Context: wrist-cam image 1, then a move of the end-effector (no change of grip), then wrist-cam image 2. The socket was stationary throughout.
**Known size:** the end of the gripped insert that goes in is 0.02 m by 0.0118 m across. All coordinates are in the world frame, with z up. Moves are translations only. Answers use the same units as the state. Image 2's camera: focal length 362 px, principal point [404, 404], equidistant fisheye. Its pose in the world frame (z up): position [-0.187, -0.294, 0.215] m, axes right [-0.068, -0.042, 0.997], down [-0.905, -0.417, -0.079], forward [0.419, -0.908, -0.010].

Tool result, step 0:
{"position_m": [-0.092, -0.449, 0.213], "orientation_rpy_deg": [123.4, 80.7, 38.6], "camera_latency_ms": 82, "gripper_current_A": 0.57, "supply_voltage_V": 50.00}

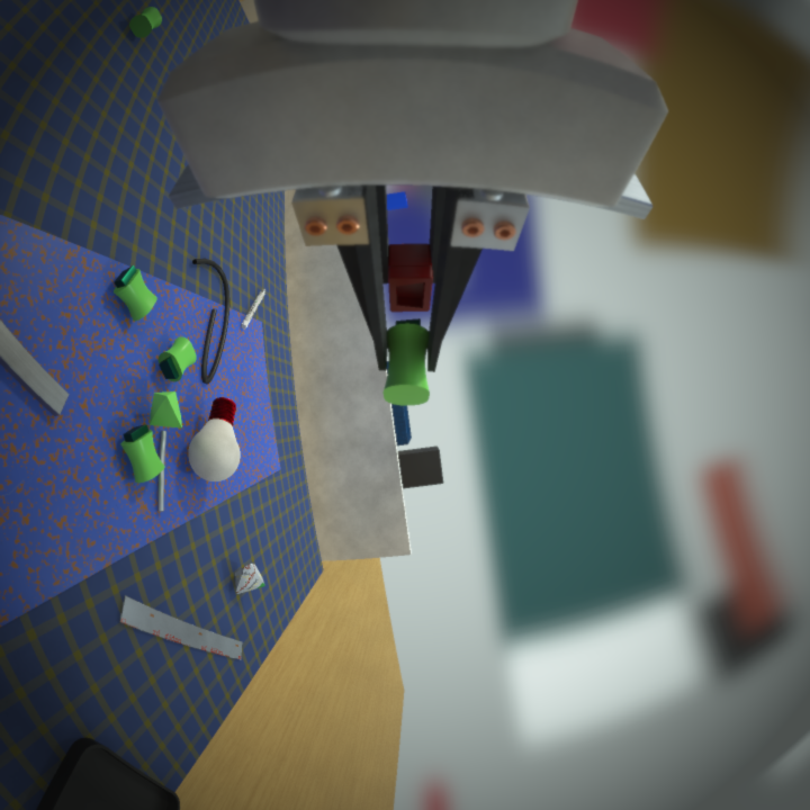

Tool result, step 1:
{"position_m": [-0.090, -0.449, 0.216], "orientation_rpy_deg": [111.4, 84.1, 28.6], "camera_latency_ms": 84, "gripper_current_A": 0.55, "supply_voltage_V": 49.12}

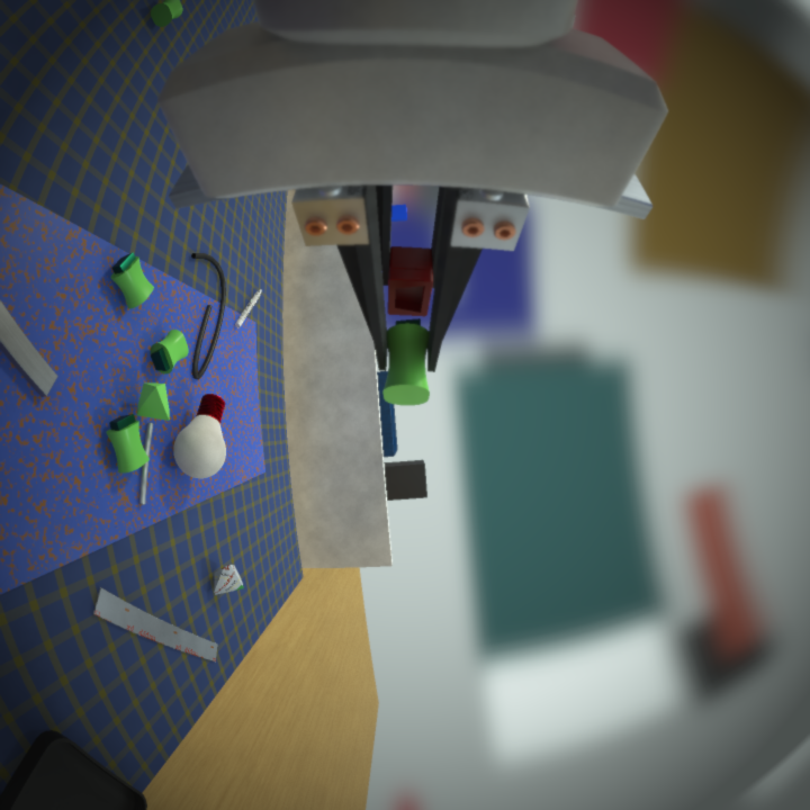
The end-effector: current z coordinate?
0.216 m
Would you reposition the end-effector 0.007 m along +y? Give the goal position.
[-0.090, -0.442, 0.216]
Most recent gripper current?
0.55 A
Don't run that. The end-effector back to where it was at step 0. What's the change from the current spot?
[-0.002, 0.000, -0.003]
